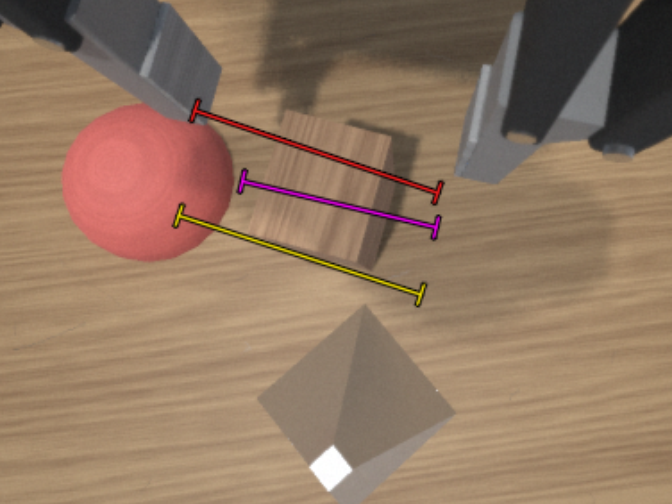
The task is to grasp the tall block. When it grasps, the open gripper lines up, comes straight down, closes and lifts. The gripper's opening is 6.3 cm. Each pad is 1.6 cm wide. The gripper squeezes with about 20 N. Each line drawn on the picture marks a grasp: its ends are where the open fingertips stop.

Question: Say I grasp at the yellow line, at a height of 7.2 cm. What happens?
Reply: The fingers miss it, and close on air.
